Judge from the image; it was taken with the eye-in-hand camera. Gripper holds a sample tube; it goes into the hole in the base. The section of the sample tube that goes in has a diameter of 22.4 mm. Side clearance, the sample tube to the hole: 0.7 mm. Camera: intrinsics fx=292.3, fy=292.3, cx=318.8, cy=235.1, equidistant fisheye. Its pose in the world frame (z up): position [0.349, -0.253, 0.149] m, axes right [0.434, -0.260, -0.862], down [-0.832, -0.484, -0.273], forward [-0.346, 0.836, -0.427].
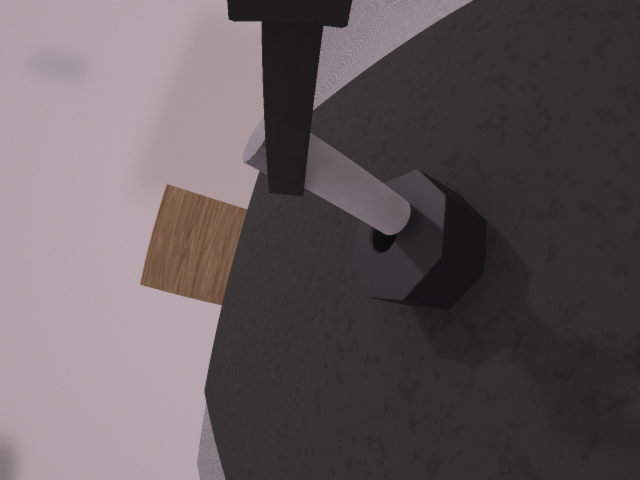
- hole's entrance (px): [382, 232]
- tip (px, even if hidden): [395, 217]
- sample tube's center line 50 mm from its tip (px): [329, 174]
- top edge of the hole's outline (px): [389, 214]
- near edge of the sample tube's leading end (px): [407, 221]
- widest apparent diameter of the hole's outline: 39 px
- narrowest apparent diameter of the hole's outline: 23 px
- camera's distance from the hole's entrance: 17.8 cm
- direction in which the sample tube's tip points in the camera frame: [0.76, 0.36, 0.53]
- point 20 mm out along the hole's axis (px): [356, 223]
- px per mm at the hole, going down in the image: 1.7
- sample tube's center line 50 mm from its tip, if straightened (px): [318, 185]
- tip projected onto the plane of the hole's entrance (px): [400, 219]
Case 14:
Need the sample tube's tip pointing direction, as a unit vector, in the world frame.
[-0.15, 0.07, -0.99]
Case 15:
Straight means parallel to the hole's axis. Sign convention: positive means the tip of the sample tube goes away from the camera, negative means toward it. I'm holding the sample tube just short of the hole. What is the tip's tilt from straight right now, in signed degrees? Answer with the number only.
6
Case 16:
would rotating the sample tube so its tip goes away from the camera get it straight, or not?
no
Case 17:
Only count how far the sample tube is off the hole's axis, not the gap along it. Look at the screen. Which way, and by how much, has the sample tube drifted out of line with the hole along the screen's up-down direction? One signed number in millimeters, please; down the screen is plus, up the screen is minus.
-11.3 mm
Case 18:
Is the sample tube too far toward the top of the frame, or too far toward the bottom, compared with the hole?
Too far toward the top
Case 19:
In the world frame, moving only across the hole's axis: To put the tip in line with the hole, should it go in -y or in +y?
+y
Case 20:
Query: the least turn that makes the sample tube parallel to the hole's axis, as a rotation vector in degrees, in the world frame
[-4, -9, 0]
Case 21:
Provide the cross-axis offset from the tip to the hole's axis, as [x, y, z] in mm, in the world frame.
[-13.8, 7.9, 0.0]
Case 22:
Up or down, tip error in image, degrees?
Down 8°
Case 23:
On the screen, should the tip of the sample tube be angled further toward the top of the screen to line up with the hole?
Yes
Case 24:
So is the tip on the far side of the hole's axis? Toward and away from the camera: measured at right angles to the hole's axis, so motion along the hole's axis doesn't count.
no
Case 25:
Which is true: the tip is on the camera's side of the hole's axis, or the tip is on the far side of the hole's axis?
camera's side
